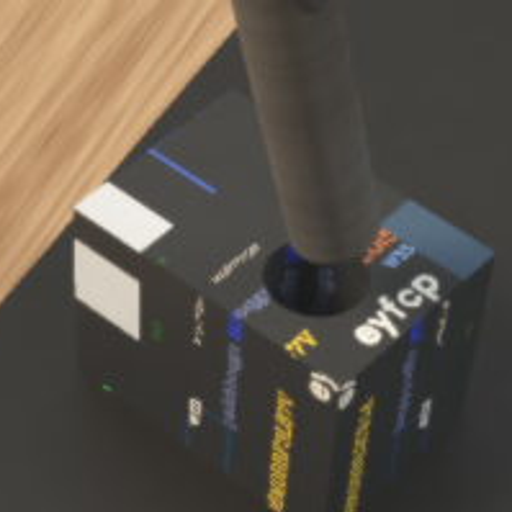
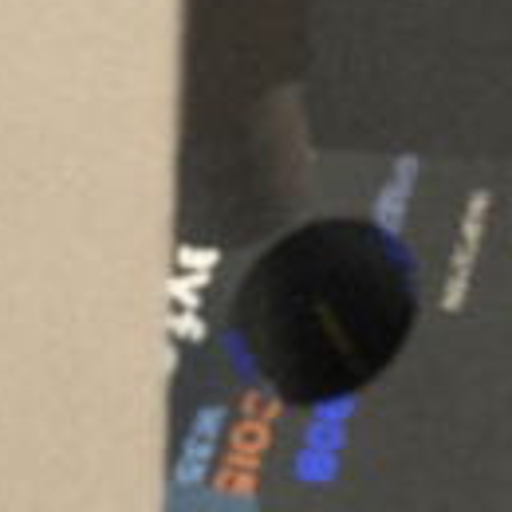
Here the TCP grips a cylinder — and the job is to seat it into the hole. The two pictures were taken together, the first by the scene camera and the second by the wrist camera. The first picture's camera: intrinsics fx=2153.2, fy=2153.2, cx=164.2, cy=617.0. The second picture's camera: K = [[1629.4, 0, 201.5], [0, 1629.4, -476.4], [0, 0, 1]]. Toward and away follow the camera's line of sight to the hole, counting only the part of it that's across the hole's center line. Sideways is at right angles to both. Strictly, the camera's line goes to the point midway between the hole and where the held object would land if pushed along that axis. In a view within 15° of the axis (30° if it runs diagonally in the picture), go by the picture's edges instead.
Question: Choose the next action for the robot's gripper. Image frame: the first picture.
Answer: Tilt the cylinder's back end 13° to the right and 4° further from the camera, pivoting on its tip. Shift the cylinder 2.5 mm to the left and 2.9 mm further from the camera. Then push it straight in.
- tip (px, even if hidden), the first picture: (336, 235)
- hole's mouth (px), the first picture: (316, 277)
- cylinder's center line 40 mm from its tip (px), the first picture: (296, 51)
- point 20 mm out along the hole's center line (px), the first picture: (326, 188)
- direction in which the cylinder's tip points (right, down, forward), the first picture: [0.21, 0.52, 0.83]
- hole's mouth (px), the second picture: (321, 307)
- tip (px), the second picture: (232, 199)
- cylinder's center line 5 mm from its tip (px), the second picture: (220, 154)
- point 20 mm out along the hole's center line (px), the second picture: (233, 159)
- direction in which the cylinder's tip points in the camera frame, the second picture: [0.20, 0.91, 0.35]
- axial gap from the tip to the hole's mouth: 12.9 mm
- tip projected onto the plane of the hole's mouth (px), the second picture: (288, 292)
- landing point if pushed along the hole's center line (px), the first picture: (329, 291)

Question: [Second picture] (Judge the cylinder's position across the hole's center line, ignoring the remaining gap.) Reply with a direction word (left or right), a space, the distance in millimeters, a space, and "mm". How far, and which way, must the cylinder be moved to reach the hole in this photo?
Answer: right 1.8 mm

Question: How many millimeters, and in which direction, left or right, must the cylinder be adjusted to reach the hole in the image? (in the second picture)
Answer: 1.8 mm, right

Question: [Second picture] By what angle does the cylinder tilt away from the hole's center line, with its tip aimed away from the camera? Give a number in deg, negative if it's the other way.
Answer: -1
